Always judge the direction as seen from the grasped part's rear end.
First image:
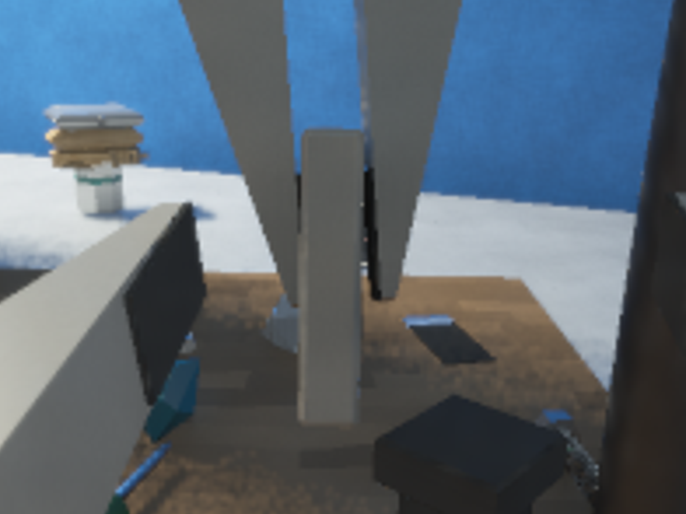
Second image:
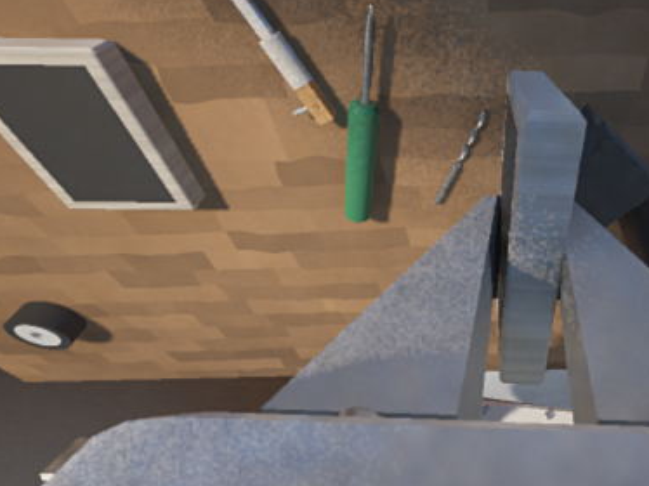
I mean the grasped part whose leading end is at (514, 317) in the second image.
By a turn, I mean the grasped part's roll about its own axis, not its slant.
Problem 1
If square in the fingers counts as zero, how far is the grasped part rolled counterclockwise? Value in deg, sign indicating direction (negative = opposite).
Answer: +5
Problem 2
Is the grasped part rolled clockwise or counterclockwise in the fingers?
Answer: counterclockwise
